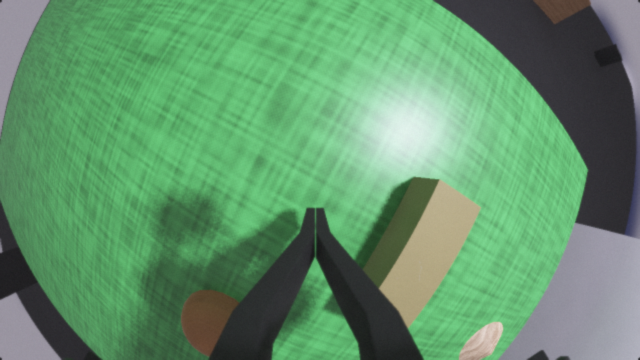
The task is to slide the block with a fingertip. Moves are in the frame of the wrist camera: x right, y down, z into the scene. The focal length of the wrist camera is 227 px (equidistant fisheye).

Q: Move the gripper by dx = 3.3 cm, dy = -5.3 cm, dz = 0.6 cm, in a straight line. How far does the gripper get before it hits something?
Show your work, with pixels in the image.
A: Path of the gripper's tip: (315, 219) to (377, 117)
Height above the table: 2.9 cm to 2.1 cm
Nothing is in the way.
Answer: All the way

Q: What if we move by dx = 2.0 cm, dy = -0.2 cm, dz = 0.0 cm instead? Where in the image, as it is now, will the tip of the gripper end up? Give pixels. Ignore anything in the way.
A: (355, 215)

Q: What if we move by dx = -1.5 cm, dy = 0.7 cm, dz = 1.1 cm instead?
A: (287, 228)

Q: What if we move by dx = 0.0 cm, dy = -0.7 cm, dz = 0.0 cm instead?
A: (315, 206)
